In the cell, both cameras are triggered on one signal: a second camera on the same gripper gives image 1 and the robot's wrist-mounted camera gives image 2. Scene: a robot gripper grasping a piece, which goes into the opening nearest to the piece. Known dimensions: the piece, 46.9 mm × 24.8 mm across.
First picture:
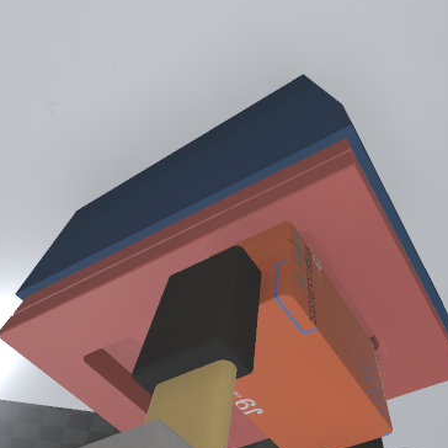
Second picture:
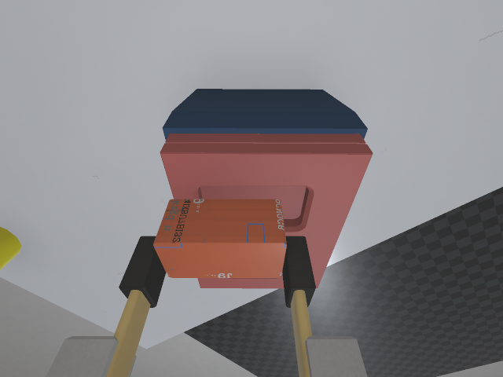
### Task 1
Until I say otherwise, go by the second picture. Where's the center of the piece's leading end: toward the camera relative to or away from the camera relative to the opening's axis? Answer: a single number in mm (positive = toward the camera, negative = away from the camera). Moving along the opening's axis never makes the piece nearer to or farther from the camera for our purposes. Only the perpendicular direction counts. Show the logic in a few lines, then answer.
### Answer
The second picture: leading end at [226, 218], opening at [253, 210]
The first picture: leading end at [291, 307], opening at [302, 317]
Let g be the gap along the axis, d the offset away from the second picture's camera, and s the offset to the right in the second picture
s ≈ -12.0 mm
In the second picture it looks 3.4 mm out along the axis: 0.73 g + 0.68 d + 0.05 s = 3.4
In the first picture it looks -2.6 mm across the axis (right is positive): -0.92 d + 0.39 s = -2.6
Solving: g = 7.6 mm, d = -2.3 mm
Answer: 2.3
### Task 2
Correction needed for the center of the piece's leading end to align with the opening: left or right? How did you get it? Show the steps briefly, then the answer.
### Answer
Leading end at [226, 218], opening at [253, 210]
Gap along the axis ≈ 7.5 mm
Pushed straight in, it lands at [228, 206]
Its miss has a component of 25.3 px left
Scale that way ≈ 2.11 px/mm
Offset = 25.3 / 2.11 = 12.0 mm
Answer: Right
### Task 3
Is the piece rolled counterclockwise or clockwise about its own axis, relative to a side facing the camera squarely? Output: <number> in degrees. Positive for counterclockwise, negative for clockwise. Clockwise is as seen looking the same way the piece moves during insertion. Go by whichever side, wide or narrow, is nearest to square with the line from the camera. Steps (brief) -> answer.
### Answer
Across its leading end, its midline runs from [174, 218] to [279, 218]
Square to the camera, that would run from [173, 213] to [278, 223]
So it's rolled about 8° counterclockwise
Answer: 8
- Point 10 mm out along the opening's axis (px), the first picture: [304, 348]
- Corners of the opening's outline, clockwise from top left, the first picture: [209, 276], [305, 232], [384, 354], [300, 384]
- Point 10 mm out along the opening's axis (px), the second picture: [253, 227]
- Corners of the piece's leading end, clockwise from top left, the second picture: [167, 198], [281, 198], [277, 235], [180, 235]
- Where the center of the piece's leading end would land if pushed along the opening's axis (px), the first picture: [291, 286]
